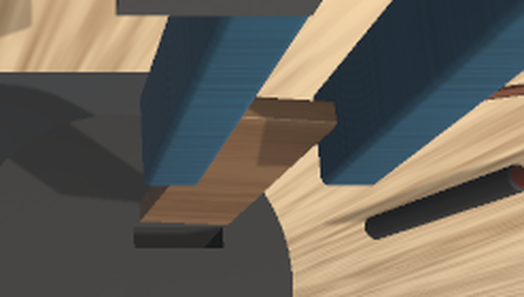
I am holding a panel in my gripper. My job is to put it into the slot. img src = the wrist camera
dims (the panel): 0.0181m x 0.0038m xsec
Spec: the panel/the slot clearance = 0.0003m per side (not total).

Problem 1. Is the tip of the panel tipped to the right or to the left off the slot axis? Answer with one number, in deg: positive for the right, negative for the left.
-9
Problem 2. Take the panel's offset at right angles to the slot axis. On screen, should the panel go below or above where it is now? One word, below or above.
below
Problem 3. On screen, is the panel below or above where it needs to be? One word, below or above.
above
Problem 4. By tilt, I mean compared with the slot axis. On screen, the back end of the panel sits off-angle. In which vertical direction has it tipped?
Up
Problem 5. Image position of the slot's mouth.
[178, 237]
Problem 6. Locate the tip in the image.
[183, 214]
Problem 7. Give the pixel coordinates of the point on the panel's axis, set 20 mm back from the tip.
[218, 177]
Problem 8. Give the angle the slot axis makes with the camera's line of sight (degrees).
16
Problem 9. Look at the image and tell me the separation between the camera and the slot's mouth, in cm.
20.0 cm
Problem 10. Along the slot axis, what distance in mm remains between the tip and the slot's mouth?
9.8 mm
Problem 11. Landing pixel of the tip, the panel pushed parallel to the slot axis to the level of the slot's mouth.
[175, 226]
